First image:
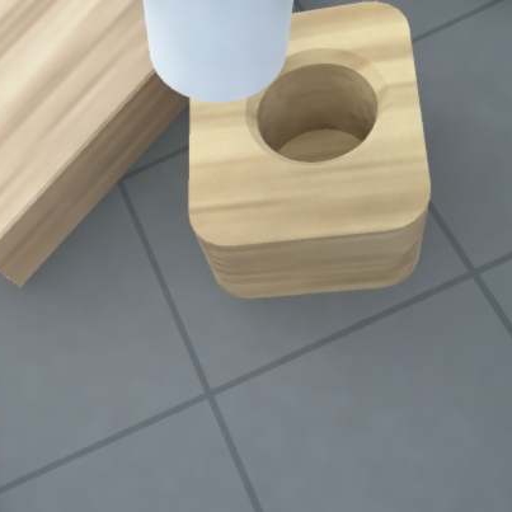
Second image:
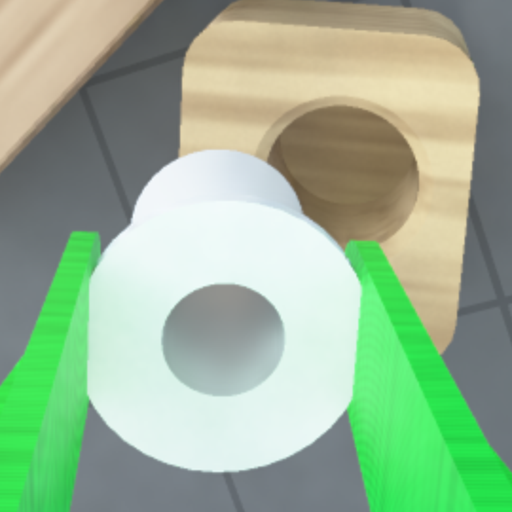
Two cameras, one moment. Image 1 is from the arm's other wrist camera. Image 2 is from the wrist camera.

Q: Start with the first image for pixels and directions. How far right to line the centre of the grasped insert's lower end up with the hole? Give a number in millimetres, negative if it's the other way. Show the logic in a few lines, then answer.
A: Leading end at (218, 46), hole at (315, 104)
Gap along the axis ≈ 18.9 mm
Pushed straight in, it lands at (237, 121)
Its miss has a component of 80.3 px left
Scale that way ≈ 5.34 px/mm
Offset = 80.3 / 5.34 = 15.0 mm
Answer: 15.0
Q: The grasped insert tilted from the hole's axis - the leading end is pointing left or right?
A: left
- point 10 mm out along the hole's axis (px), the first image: (312, 65)
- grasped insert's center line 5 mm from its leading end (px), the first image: (218, 22)
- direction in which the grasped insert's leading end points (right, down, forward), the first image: [0.00, 0.35, 0.94]
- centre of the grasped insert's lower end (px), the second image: (218, 232)
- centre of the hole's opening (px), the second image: (340, 184)
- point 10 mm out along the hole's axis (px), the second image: (337, 208)
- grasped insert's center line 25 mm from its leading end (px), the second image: (222, 326)
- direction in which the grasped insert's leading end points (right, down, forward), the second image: [-0.05, -0.21, 0.98]
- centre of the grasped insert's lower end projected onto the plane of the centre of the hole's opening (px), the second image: (239, 183)
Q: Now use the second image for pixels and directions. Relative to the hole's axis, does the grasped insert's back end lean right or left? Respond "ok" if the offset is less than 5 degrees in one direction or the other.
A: right
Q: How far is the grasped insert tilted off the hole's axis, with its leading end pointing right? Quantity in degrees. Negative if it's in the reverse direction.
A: -11
